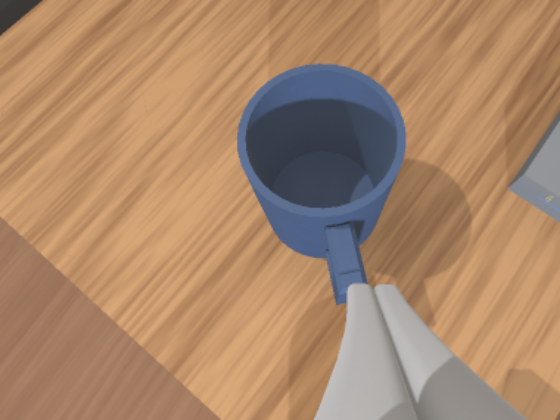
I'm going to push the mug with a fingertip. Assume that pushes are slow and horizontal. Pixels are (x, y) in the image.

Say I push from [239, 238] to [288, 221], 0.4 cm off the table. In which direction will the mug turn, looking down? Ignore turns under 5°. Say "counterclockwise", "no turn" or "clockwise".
no turn
